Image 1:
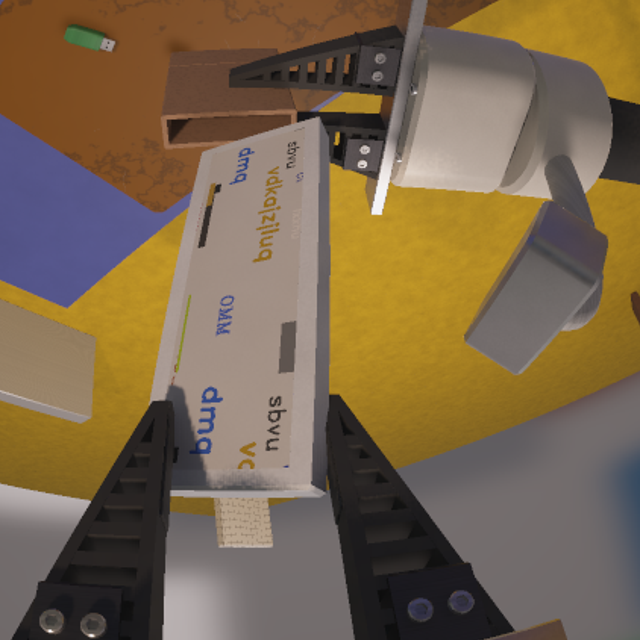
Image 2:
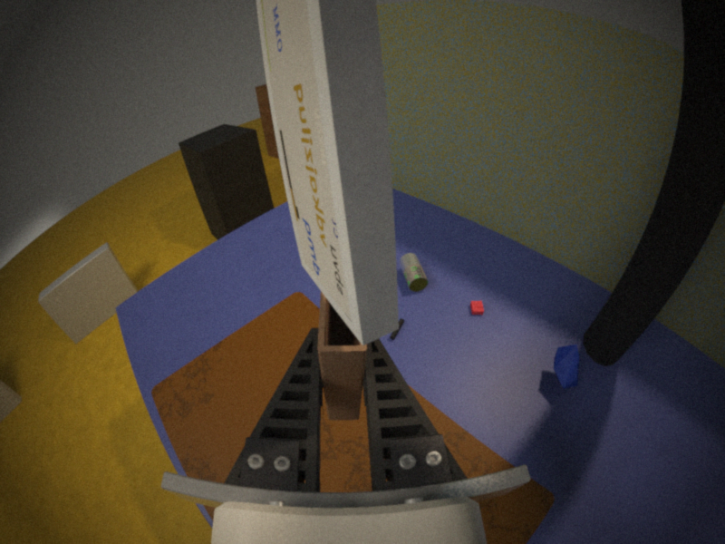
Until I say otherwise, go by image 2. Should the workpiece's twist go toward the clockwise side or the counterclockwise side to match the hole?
clockwise
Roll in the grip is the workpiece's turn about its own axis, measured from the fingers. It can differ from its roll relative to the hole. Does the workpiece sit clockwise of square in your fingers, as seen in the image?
No
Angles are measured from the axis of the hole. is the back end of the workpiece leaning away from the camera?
yes
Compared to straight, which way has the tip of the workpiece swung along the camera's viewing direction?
Toward the camera
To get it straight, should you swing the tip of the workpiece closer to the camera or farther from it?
farther
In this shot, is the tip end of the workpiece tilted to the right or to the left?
It's tilted to the right.
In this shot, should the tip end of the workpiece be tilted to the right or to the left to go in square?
It should be tilted to the left.
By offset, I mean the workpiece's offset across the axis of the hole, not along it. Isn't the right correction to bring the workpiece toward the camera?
No
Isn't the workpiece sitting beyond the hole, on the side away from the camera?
No
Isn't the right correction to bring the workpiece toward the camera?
No
